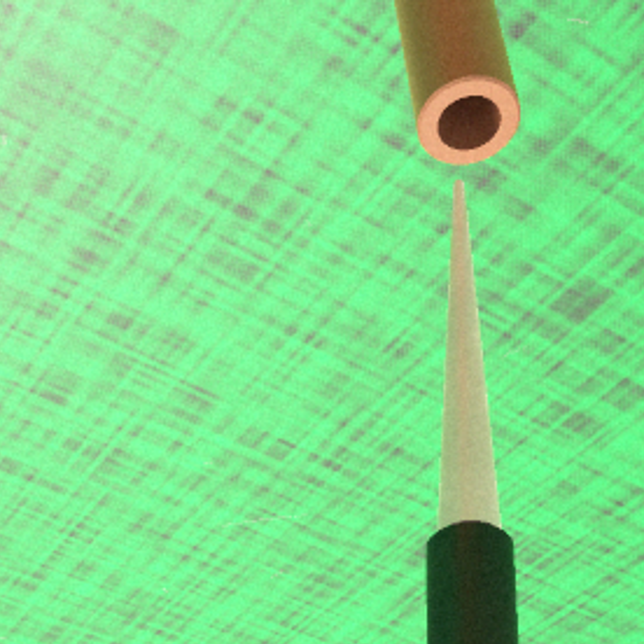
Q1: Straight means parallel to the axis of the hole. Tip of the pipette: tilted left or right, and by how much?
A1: Right by 6°
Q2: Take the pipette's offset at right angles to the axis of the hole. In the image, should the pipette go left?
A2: No
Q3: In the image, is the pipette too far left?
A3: Yes
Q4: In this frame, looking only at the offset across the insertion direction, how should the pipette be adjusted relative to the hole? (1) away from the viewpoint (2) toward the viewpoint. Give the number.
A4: 1
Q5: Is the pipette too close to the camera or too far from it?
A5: Too close
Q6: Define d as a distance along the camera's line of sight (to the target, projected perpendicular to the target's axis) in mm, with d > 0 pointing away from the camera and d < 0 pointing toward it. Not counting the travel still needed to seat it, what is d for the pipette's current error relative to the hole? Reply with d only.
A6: -6.0
